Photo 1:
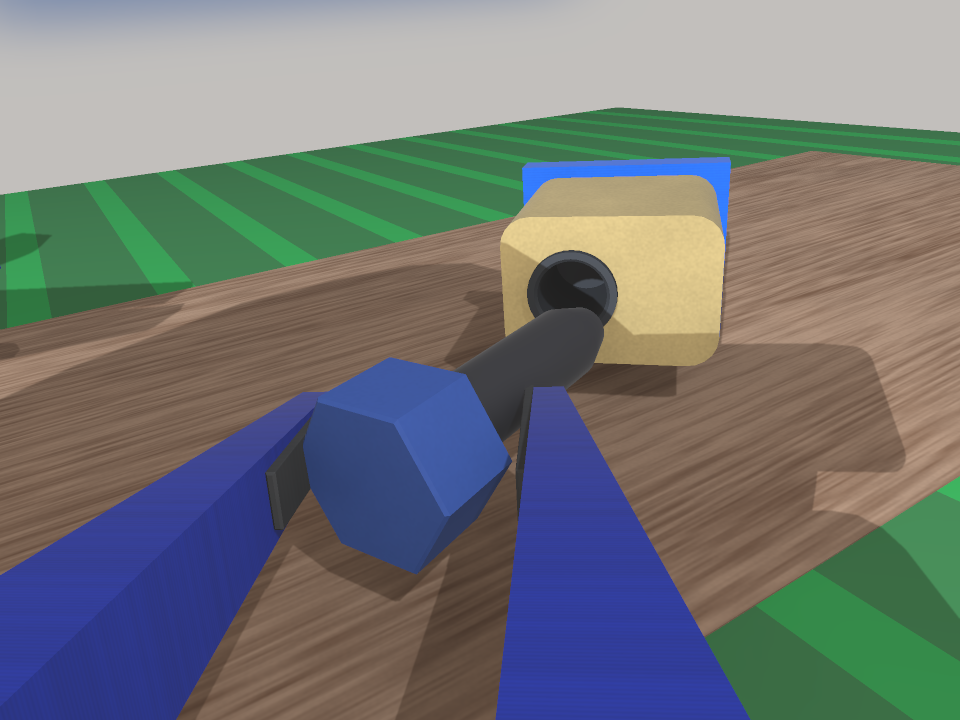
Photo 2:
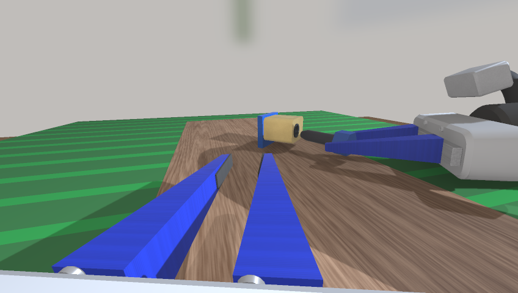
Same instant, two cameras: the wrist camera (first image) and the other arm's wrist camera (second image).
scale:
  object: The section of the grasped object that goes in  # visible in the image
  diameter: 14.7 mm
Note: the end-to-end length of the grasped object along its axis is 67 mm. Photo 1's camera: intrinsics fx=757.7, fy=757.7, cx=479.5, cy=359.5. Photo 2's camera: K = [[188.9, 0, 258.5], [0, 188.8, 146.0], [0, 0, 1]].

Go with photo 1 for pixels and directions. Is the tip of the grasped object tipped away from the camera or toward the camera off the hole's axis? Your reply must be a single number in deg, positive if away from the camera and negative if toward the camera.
-7
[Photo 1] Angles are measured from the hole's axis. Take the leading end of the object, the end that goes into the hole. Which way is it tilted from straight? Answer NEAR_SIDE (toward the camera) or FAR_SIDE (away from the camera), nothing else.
NEAR_SIDE
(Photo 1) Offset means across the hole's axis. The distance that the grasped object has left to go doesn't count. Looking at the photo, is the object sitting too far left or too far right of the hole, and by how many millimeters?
Too far right, 4.6 mm
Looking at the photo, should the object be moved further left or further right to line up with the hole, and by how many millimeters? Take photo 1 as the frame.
Further left, 4.6 mm
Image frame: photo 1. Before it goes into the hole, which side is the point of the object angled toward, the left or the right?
It's angled toward the right.
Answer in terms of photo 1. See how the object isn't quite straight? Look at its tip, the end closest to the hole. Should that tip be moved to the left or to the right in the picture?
Left
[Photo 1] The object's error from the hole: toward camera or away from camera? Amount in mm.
Away from camera, 3.5 mm.
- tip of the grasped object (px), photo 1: (583, 329)
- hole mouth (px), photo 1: (571, 296)
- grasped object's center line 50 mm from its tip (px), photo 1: (437, 435)
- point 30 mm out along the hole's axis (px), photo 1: (549, 351)
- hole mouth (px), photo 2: (297, 130)
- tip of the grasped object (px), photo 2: (302, 134)
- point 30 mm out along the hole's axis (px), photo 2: (319, 132)
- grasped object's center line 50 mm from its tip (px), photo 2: (336, 141)
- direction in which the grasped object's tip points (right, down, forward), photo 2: [-0.64, -0.21, 0.74]
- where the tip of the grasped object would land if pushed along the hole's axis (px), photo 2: (297, 133)
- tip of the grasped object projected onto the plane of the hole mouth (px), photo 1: (586, 317)
